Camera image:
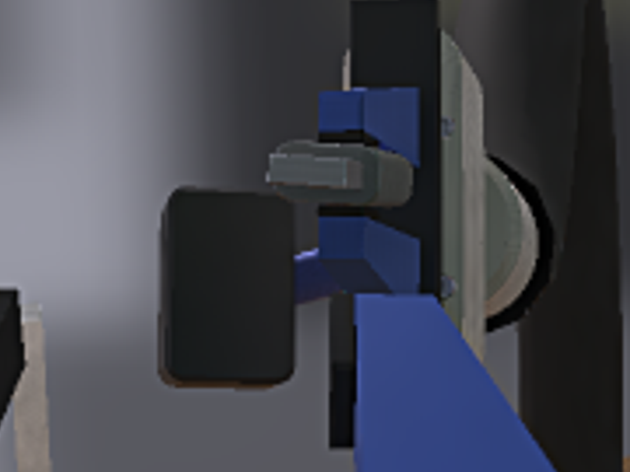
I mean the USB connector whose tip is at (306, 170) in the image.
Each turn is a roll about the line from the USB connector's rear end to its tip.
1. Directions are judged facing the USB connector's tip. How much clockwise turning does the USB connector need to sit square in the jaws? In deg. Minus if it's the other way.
-5.5

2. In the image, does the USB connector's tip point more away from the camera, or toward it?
toward
